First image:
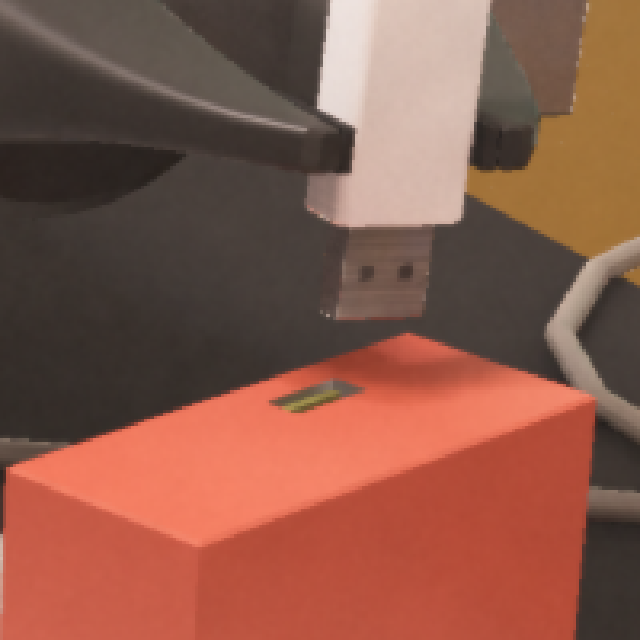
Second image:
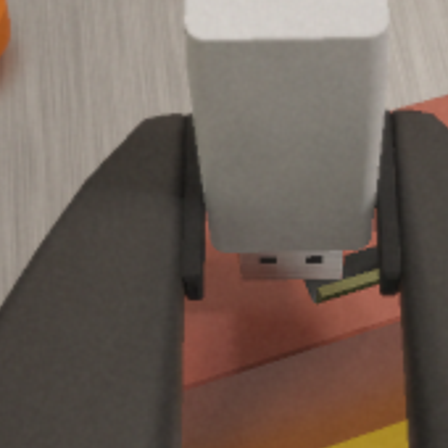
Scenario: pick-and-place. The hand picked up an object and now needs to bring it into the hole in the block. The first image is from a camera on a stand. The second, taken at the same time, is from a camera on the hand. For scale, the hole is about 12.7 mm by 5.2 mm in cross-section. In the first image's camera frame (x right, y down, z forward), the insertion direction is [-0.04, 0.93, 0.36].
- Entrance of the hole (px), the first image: [316, 395]
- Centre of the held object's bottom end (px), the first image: [370, 313]
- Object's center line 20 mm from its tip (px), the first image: [391, 149]
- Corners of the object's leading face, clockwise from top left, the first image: [317, 310], [403, 306], [423, 317], [336, 320]
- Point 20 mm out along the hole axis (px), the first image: [327, 234]
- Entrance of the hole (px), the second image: [353, 272]
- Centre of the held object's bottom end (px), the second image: [291, 263]
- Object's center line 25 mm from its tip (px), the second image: [289, 159]
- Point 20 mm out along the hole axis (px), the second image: [373, 192]
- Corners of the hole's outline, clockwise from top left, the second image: [298, 269], [391, 240], [407, 275], [313, 305]
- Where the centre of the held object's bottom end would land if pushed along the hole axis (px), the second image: [286, 293]
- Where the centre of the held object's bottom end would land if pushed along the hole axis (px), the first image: [365, 378]

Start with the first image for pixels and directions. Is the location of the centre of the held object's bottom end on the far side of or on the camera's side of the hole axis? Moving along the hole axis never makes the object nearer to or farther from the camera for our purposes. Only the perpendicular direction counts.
Far side

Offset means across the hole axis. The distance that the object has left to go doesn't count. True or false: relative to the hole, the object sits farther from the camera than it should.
True

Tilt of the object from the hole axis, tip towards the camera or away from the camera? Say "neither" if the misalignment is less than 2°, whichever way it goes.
Towards

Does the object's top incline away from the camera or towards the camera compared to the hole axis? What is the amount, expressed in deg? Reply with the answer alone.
4° away

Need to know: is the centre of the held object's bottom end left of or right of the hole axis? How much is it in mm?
5.7 mm right

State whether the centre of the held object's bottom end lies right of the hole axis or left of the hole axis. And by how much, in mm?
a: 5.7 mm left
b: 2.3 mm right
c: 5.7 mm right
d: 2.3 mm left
c

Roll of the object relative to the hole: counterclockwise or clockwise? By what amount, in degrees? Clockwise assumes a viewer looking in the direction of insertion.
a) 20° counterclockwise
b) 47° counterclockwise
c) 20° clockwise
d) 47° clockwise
c

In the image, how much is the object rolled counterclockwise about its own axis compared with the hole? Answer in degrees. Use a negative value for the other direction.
-20

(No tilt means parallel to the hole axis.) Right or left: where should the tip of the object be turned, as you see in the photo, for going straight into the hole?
right

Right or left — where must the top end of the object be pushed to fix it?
It must be pushed to the left.

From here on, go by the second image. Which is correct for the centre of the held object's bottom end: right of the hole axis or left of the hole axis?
Left

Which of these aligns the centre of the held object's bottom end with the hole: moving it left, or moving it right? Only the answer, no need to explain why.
Right

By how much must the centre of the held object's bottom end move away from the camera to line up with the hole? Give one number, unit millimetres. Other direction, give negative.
4.8

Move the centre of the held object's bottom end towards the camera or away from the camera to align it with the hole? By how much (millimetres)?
4.8 mm away

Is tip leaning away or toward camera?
away

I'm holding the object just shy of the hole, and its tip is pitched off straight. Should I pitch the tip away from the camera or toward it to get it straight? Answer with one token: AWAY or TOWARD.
TOWARD
